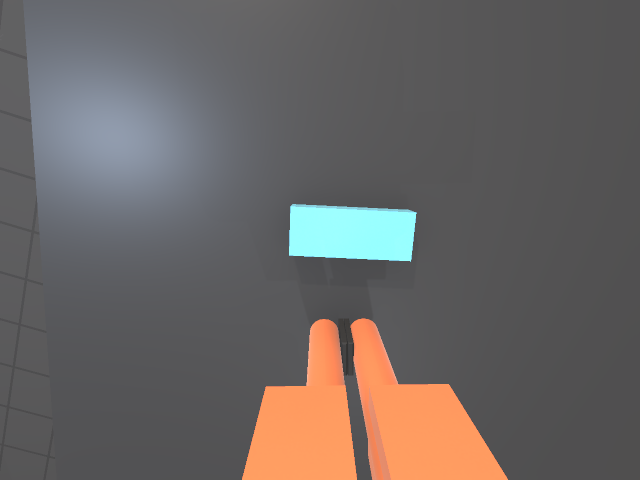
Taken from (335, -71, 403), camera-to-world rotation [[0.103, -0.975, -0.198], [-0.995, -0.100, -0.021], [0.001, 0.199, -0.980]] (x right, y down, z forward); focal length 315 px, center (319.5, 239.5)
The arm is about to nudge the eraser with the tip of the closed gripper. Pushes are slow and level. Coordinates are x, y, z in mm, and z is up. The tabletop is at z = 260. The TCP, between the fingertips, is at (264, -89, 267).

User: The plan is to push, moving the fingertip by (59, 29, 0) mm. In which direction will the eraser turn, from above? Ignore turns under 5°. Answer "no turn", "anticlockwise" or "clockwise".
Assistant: clockwise

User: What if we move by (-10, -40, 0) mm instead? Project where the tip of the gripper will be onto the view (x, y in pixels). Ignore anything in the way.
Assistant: (424, 360)

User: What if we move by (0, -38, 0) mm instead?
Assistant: (424, 340)
